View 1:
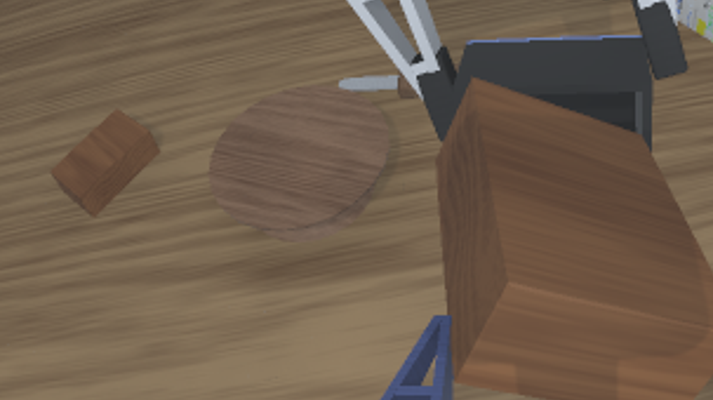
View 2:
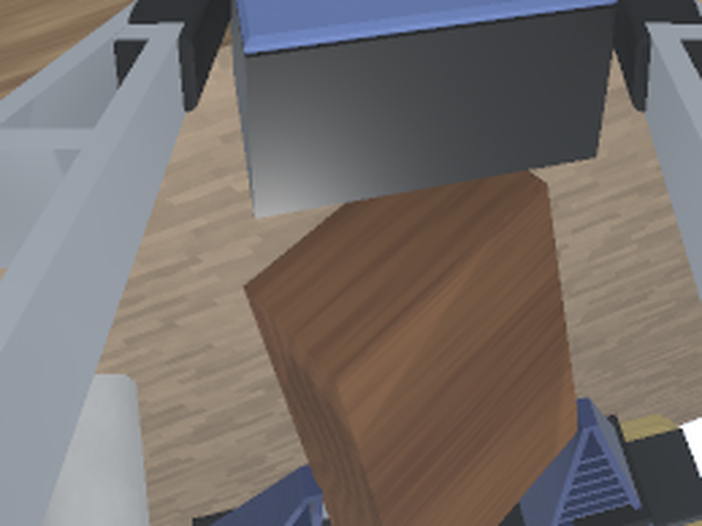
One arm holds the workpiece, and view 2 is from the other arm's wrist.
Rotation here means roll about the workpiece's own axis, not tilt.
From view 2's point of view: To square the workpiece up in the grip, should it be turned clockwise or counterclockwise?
Clockwise

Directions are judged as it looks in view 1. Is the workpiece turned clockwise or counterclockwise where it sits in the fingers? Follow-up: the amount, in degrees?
28.2° clockwise
